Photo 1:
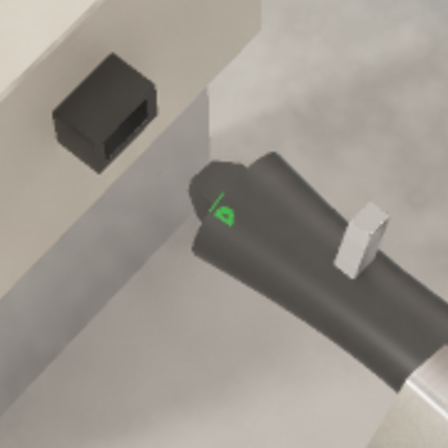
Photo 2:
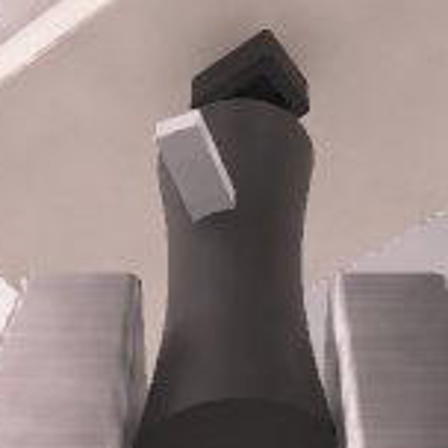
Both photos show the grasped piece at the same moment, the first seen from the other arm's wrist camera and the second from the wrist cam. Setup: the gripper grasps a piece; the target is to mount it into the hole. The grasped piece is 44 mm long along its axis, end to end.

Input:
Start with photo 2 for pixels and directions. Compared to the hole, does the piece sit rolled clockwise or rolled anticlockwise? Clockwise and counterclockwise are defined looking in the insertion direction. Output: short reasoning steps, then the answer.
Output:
Across its tip, its midline runs from (217, 144) to (253, 132)
Matched to the hole, that would run from (220, 148) to (250, 128)
So it's rolled about 15° clockwise
So: clockwise

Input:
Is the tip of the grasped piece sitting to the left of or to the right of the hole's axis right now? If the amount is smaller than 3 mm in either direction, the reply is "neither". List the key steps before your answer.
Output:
Tip at (235, 138), hole at (250, 108)
Gap along the axis ≈ 10.2 mm
Pushed straight in, it lands at (235, 88)
Its miss has a component of 14.6 px to the left
Scale that way ≈ 10.32 px/mm
Offset = 14.6 / 10.32 = 1.4 mm
So: neither

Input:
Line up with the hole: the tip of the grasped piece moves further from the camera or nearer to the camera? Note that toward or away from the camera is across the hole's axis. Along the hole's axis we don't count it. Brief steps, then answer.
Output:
Photo 2: tip at (235, 138), hole at (250, 108)
Photo 1: tip at (200, 176), hole at (126, 129)
Let g be the gap along the axis, d the offset away from photo 2's camera, and s the offset to the right in photo 2
s ≈ -1.4 mm
In photo 2 it looks 2.7 mm out along the axis: 0.44 g + 0.9 d + 0.01 s = 2.7
In photo 1 it looks 8.8 mm out along the axis: 0.94 g + 0.2 d + 0.27 s = 8.8
Solving: g = 10.2 mm, d = -2.0 mm
So: further

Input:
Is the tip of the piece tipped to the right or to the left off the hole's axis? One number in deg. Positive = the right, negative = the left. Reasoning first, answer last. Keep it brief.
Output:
Tip at (235, 138)
30 mm back along its center line: (234, 337)
If it were straight, that would be at (234, 337)
The difference has a component of 0.0 px to the right
At about 14.04 px/mm, that's 0.0 / 14.04 = 0.0 mm
Its back end leans asin(0.0 / 30) = 0° that way
So: 0

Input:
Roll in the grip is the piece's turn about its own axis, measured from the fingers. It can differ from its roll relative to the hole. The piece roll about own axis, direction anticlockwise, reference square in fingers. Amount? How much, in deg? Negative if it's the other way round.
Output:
21
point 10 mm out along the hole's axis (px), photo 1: (199, 185)
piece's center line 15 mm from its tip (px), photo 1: (313, 263)
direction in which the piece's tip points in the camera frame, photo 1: [-0.77, -0.58, 0.27]
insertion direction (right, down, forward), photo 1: [-0.77, -0.58, 0.27]
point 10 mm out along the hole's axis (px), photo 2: (251, 157)
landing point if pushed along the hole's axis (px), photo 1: (125, 118)
